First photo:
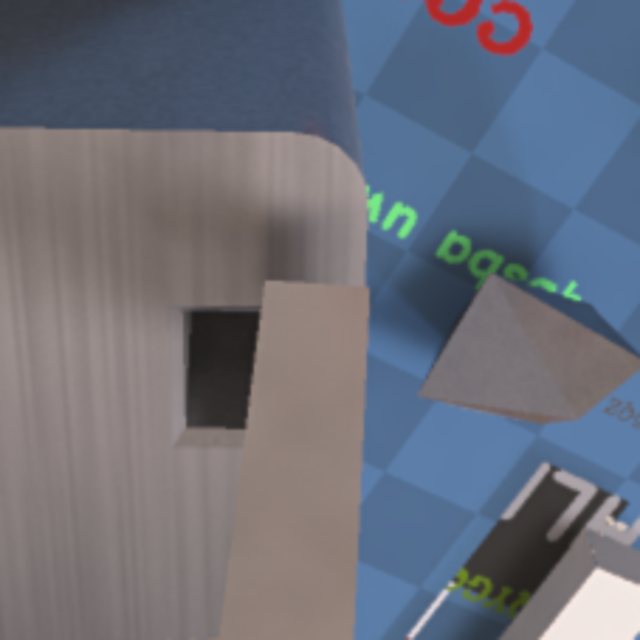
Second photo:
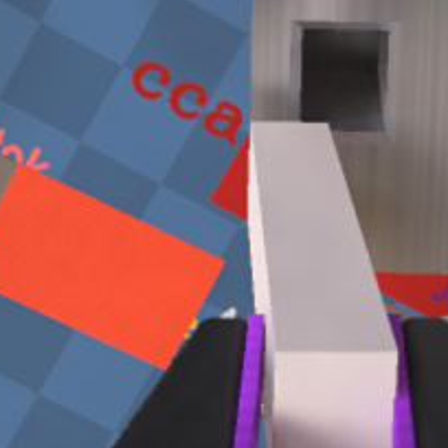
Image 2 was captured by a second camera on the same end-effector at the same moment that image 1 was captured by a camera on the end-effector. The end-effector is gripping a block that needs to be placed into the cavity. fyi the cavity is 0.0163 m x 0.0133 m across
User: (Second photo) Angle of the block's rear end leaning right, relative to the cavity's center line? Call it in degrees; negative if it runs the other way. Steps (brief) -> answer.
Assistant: Tip at [287, 168]
50 mm back along its center line: [312, 304]
If it were straight, that would be at [275, 329]
The difference has a component of 36.2 px right
At about 8.9 px/mm, that's 36.2 / 8.9 = 4.1 mm
Its rear end leans asin(4.1 / 50) = 5° that way, so its tip points left
Final answer: 5
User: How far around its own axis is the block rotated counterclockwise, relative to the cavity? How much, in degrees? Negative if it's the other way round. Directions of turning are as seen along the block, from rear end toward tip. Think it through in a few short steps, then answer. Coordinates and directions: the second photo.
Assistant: Across its tip, its midline runs from [249, 168] to [325, 169]
Matched to the cavity, that would run from [249, 168] to [325, 168]
So it's rolled about 1° clockwise
Final answer: -1
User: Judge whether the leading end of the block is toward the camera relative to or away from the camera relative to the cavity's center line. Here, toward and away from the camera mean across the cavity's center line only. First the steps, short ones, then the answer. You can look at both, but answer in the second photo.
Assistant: The second photo: tip at [287, 168], cavity at [344, 83]
The first photo: tip at [314, 338], cavity at [240, 378]
Let g be the gap along the axis, d the offset away from the second photo's camera, and s the offset to the right in the second photo
s ≈ -8.2 mm
In the second photo it looks 12.1 mm out along the axis: 0.3 g + 0.95 d + 0.06 s = 12.1
In the first photo it looks -4.4 mm out along the axis: 0.53 g - 0.85 d = -4.4
Solving: g = 8.6 mm, d = 10.5 mm
Final answer: Away
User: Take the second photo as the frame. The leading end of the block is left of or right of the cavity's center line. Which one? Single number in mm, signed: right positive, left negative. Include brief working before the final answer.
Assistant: Tip at [287, 168], cavity at [344, 83]
Gap along the axis ≈ 8.6 mm
Pushed straight in, it lands at [288, 148]
Its miss has a component of 53.9 px left
Scale that way ≈ 6.55 px/mm
Offset = 53.9 / 6.55 = 8.2 mm
Final answer: -8.2
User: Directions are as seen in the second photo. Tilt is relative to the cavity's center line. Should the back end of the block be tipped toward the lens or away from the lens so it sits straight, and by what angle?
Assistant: Away from the lens, 3°
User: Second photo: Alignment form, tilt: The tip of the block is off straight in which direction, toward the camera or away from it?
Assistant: The tip is off straight by 3° away from the camera.
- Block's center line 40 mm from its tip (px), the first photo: [294, 579]
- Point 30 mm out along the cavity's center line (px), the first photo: [241, 531]
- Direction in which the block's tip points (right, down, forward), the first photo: [0.02, -0.66, 0.75]
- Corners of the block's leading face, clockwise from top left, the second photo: [250, 121], [327, 122], [323, 215], [247, 214]
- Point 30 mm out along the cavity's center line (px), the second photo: [347, 153]
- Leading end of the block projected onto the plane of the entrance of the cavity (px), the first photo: [312, 299]
